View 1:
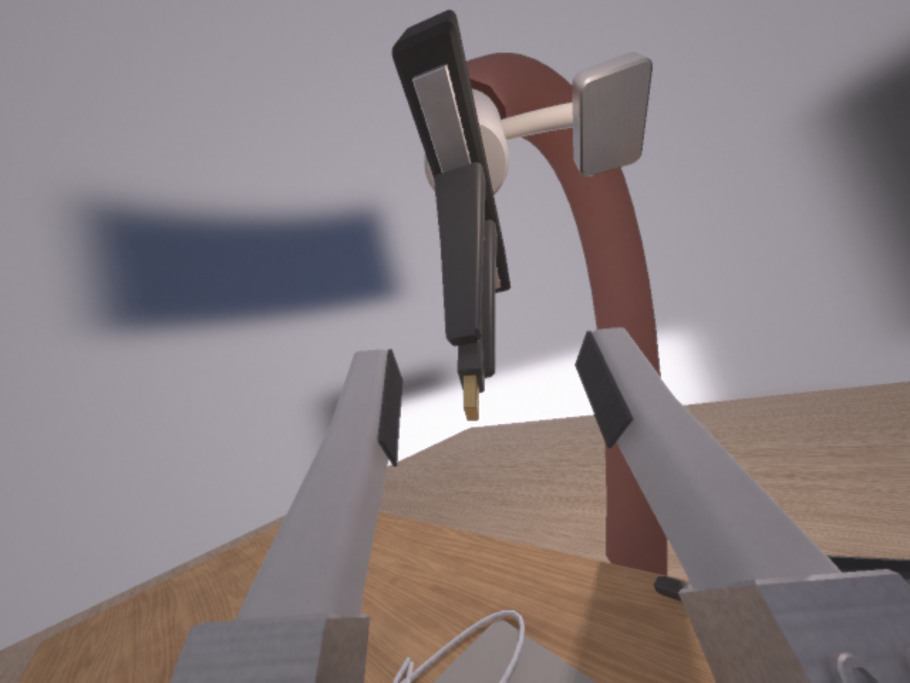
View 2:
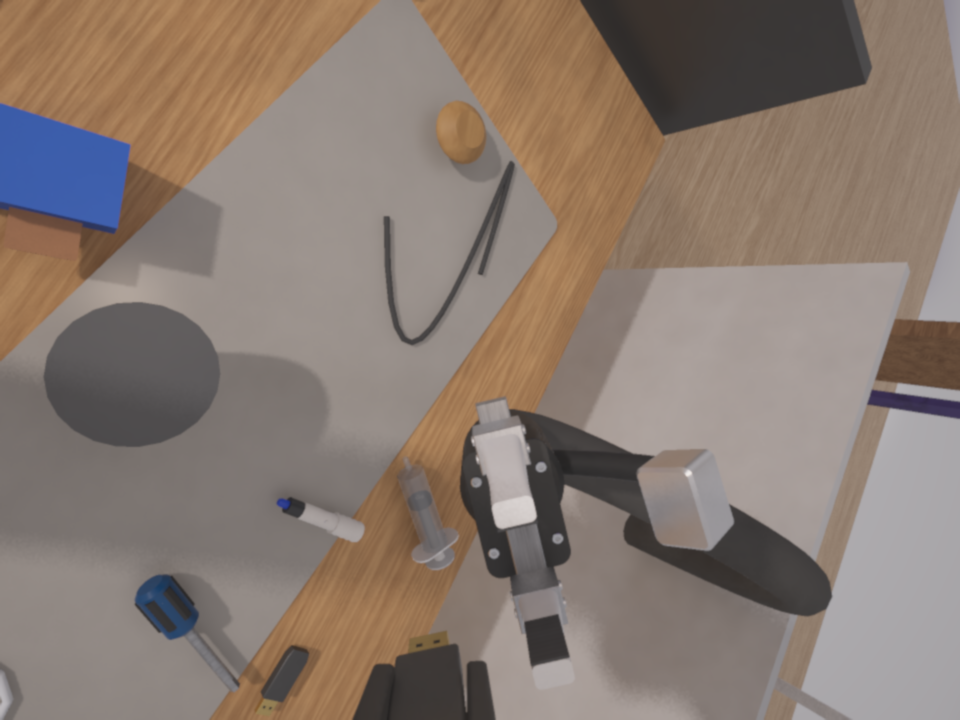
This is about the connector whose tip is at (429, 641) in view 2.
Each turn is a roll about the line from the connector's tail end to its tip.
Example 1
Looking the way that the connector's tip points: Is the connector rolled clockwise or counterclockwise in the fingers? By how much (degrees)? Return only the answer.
counterclockwise, 9 degrees
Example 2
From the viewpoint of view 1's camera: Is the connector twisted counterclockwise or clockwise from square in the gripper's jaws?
clockwise
